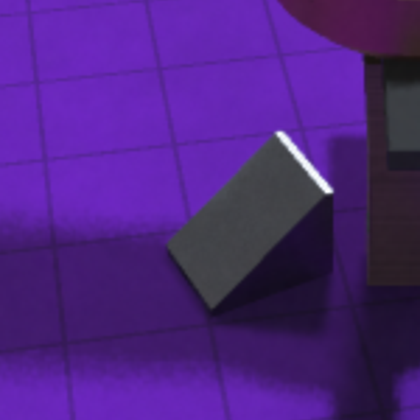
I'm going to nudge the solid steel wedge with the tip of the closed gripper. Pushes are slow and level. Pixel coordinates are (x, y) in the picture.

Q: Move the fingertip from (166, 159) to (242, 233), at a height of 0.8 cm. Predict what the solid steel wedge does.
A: It slides, and turns counterclockwise by about 30° (seen from above).
